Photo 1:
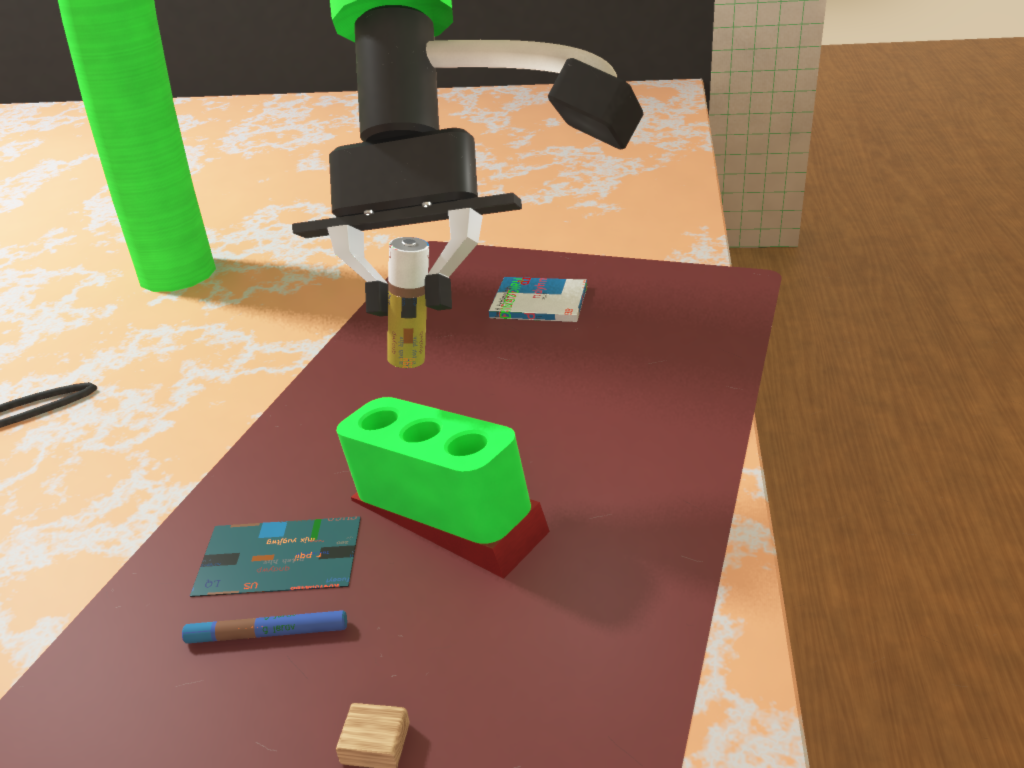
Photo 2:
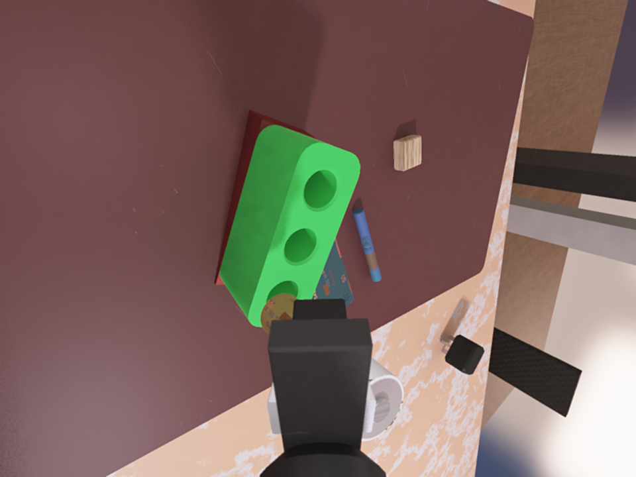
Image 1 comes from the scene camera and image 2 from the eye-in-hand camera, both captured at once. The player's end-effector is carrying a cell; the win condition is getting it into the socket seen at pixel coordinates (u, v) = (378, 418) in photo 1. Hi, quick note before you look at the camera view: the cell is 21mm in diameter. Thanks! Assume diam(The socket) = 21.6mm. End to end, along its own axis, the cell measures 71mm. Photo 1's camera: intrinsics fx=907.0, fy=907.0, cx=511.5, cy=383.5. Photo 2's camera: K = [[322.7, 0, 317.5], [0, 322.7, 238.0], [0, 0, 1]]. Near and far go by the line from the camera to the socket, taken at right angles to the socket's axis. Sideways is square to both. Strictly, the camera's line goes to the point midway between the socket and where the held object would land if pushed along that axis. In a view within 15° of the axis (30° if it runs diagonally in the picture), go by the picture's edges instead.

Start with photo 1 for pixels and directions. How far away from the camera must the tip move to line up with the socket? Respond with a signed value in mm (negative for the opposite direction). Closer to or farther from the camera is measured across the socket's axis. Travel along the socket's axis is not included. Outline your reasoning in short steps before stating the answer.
Photo 1: tip at (406, 359), socket at (378, 418)
Photo 2: tip at (280, 314), socket at (284, 297)
Let g be the gap along the axis, d the offset away from photo 1's camera, and s the offset to the right in photo 1
s ≈ 24.2 mm
In photo 1 it looks 27.2 mm out along the axis: 0.88 g + 0.48 d - 0.01 s = 27.2
In photo 2 it looks -6.2 mm across the axis (right is positive): -1.0 d - 0.03 s = -6.2
Solving: g = 28.2 mm, d = 5.5 mm
Answer: -5.5

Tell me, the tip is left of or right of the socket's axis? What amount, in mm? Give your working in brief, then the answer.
Tip at (406, 359), socket at (378, 418)
Gap along the axis ≈ 28.5 mm
Pushed straight in, it lands at (418, 402)
Its miss has a component of 42.3 px right
Scale that way ≈ 1.75 px/mm
Offset = 42.3 / 1.75 = 24.2 mm
Answer: 24.2 mm right

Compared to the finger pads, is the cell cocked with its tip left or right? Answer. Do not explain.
left

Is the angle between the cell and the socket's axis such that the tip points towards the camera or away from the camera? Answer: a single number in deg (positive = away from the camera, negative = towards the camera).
5

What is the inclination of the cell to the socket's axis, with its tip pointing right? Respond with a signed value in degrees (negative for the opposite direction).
-15

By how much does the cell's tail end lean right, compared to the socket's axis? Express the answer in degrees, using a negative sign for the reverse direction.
15
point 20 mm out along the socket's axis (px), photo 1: (369, 388)
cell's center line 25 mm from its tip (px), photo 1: (407, 320)
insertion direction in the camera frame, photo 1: [0.19, 0.86, 0.48]
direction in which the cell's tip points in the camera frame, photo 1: [-0.08, 0.86, 0.51]
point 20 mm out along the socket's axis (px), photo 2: (301, 318)
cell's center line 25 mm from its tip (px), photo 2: (305, 338)
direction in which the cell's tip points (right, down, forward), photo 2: [-0.50, -0.20, 0.84]
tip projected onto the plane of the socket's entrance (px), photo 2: (255, 282)

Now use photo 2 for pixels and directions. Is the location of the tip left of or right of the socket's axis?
left

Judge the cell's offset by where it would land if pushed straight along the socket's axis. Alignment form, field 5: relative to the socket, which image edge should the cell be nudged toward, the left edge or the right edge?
Right edge
